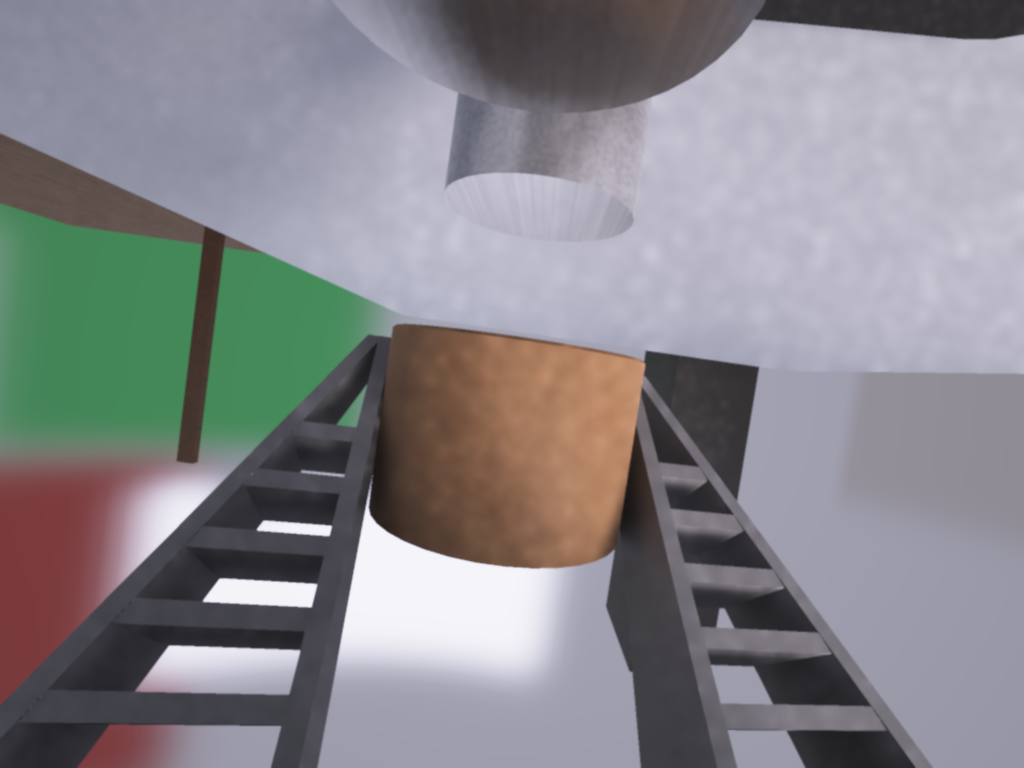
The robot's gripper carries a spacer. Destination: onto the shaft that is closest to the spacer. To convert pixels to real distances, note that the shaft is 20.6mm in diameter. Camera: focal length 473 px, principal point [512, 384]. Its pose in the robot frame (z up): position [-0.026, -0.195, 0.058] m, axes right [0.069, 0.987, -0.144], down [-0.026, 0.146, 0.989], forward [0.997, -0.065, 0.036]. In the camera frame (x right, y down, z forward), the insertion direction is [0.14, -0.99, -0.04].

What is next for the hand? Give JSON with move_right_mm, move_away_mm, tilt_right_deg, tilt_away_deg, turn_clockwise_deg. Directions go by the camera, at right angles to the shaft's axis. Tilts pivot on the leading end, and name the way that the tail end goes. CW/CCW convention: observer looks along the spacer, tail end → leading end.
{"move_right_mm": 0.0, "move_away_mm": 0.0, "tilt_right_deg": 0, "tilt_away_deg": 0, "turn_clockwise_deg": 0}

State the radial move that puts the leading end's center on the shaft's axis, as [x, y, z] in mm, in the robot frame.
[0.0, 0.0, 0.0]

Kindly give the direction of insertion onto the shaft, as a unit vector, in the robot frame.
[0.00, 0.00, -1.00]

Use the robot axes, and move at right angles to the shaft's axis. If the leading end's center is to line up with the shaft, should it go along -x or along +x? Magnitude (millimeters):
0.0 mm

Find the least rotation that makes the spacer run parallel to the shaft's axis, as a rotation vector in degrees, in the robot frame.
[0, 0, 0]
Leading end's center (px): [519, 344]
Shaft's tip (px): [537, 213]
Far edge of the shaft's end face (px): [534, 239]
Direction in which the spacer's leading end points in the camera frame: [0.14, -0.99, -0.04]

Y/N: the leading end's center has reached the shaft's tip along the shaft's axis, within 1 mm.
No
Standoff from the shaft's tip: 14.4 mm
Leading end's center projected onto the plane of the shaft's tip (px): [538, 213]
